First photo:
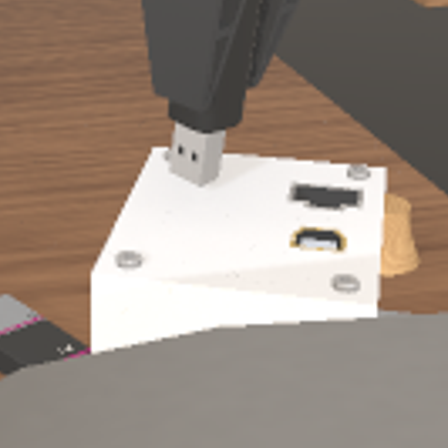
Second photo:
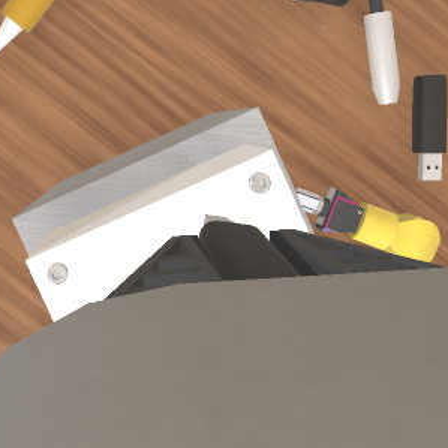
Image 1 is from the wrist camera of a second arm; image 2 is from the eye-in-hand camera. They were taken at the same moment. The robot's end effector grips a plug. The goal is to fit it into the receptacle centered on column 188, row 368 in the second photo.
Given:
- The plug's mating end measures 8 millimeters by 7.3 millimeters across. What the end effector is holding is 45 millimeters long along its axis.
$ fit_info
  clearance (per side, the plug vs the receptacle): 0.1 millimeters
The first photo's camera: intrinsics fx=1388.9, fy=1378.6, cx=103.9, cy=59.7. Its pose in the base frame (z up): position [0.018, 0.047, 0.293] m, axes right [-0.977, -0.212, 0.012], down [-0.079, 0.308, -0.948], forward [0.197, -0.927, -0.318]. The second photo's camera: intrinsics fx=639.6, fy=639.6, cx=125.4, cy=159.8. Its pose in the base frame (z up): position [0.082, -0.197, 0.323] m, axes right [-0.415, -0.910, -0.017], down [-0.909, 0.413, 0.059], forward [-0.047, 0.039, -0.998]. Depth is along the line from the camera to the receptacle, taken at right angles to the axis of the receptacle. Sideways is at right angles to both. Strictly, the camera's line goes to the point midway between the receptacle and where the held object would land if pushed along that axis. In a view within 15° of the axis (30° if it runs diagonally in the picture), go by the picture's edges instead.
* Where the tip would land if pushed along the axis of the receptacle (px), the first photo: [195, 185]

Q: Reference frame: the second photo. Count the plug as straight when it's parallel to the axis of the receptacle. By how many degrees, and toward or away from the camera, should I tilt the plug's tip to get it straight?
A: 6 degrees, away from the camera.

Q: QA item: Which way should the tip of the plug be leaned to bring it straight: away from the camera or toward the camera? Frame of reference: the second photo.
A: The tip should be leaned 6° away from the camera.
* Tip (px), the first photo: [196, 175]

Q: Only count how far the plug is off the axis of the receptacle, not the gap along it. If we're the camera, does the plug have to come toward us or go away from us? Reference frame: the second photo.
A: away from us

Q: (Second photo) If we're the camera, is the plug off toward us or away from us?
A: toward us
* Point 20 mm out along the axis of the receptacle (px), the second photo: [196, 408]
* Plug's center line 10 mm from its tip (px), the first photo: [202, 129]
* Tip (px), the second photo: [218, 233]
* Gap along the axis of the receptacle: 0.0022 m
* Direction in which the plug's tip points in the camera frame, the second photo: [-0.02, -0.15, 0.99]

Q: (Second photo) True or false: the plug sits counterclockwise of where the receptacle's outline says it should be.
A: False.

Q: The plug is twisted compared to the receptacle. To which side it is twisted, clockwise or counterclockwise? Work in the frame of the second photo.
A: Clockwise

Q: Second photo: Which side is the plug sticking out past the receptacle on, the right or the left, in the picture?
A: right
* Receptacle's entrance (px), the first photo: [319, 238]
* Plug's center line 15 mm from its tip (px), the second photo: [231, 254]
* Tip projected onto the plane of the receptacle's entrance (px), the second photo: [217, 232]
